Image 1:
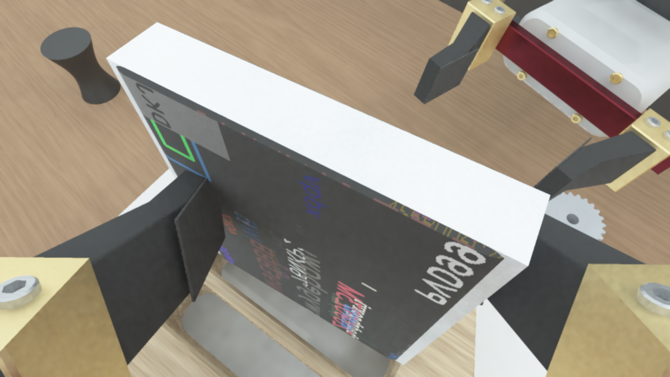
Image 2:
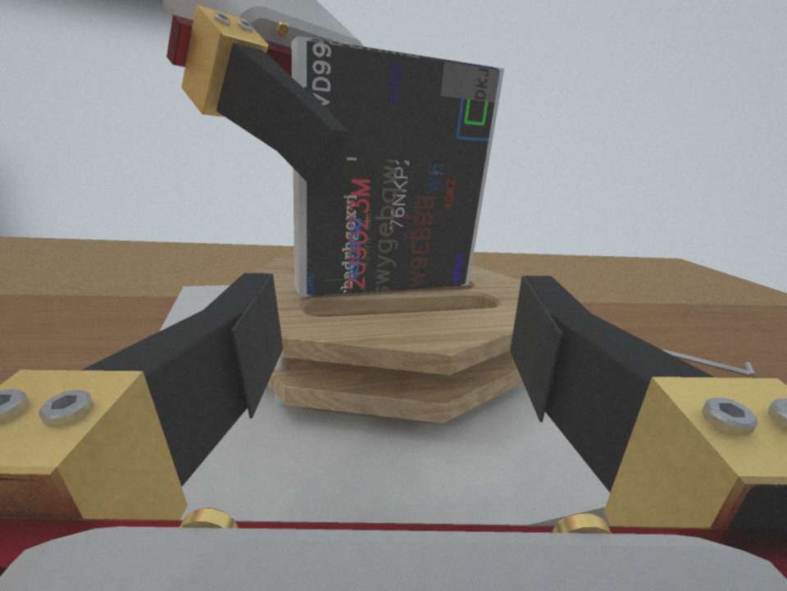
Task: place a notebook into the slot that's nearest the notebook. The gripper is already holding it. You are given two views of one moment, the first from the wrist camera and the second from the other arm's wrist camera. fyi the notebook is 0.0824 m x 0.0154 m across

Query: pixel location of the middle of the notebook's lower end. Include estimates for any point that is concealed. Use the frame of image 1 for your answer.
[312, 288]

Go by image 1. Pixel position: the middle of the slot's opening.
[295, 299]

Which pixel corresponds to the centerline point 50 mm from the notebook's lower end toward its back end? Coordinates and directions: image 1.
[308, 229]

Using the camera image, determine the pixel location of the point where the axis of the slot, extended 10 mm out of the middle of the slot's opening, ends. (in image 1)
[292, 292]

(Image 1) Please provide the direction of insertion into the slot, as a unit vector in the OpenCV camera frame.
[0.00, 0.49, 0.87]

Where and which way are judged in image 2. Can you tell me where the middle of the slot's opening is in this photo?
[389, 284]

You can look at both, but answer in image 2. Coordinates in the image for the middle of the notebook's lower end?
[386, 285]

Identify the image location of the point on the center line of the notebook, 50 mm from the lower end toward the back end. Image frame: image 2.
[395, 174]

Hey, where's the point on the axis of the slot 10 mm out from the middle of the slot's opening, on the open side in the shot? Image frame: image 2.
[390, 264]

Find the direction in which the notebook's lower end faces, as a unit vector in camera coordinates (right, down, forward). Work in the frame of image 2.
[-0.08, 0.92, 0.39]

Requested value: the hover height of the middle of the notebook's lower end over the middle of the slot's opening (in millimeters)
2.0 mm

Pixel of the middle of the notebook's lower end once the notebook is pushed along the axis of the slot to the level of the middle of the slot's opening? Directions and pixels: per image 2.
[386, 289]

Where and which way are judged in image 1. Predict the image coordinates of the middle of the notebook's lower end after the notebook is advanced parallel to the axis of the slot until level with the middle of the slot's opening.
[312, 289]

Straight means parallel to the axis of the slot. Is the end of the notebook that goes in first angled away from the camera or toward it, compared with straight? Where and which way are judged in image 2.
away

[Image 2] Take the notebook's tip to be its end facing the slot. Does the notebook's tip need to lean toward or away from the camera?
It needs to lean toward the camera.

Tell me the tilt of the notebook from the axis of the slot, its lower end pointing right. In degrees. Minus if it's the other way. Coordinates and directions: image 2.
-1

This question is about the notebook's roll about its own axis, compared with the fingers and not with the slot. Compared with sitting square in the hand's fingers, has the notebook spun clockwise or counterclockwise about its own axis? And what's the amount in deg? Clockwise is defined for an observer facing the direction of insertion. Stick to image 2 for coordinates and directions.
clockwise, 29°

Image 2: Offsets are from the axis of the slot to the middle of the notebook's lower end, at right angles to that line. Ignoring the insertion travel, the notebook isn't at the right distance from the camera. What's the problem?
It's too close to the camera.
